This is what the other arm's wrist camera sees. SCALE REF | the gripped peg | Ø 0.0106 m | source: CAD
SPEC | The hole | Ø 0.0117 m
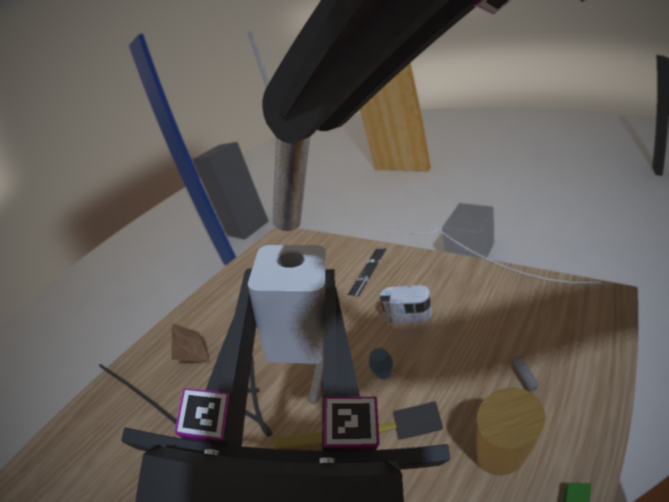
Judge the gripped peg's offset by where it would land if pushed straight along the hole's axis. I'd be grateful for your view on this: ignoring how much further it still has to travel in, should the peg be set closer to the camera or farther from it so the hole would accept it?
farther

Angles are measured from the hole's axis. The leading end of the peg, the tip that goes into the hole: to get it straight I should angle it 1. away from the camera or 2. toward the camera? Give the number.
2

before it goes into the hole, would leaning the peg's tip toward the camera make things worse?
no

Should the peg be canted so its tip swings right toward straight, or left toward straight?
Right
